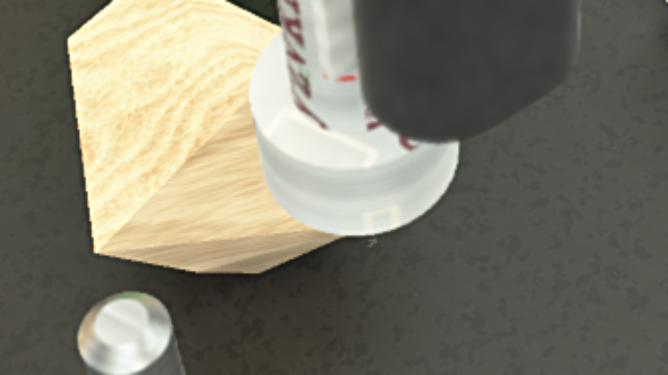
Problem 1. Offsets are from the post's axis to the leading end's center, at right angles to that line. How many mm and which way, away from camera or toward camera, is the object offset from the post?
7 mm away from the camera.

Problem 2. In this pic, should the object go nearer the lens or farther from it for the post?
Nearer

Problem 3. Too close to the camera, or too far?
Too far.

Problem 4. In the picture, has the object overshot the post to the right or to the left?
It has overshot to the right.
